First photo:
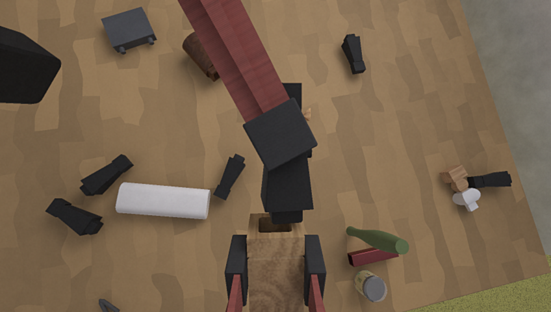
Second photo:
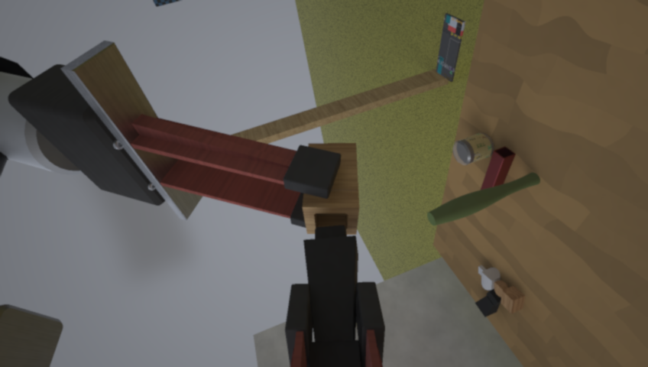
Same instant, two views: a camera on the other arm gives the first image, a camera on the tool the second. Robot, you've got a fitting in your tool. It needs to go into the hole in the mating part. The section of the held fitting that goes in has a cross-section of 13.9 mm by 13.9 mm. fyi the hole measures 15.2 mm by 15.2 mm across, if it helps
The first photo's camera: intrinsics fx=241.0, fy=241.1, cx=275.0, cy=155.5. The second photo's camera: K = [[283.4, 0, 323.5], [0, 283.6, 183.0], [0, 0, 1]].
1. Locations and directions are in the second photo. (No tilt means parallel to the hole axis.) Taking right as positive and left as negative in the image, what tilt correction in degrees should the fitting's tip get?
3°
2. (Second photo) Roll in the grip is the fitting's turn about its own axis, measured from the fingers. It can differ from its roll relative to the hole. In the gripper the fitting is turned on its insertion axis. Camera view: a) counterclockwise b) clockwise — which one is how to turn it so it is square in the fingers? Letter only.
b
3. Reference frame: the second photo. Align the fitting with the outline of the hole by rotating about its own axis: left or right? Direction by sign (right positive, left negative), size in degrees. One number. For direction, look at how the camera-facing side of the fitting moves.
6
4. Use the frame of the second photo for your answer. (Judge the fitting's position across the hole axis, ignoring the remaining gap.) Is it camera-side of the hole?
No.
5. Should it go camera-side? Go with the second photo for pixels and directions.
Yes.
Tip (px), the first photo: (285, 217)
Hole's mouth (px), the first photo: (274, 224)
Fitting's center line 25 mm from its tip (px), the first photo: (284, 165)
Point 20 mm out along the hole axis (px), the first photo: (274, 183)
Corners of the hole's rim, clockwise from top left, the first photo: (258, 217), (289, 216), (292, 231), (258, 232)
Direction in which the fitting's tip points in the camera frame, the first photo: [0.01, 0.99, 0.15]
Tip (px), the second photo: (331, 232)
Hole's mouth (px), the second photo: (331, 221)
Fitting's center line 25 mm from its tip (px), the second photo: (333, 286)
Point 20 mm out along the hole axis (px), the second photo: (330, 263)
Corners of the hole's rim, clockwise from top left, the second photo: (313, 213), (348, 213), (347, 230), (315, 229)
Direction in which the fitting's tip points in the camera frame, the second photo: [-0.02, -0.79, 0.61]
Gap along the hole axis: 3.1 mm
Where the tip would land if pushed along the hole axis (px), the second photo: (331, 227)
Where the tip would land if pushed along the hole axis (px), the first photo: (285, 223)
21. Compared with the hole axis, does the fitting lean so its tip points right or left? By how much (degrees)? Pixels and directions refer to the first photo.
0 degrees
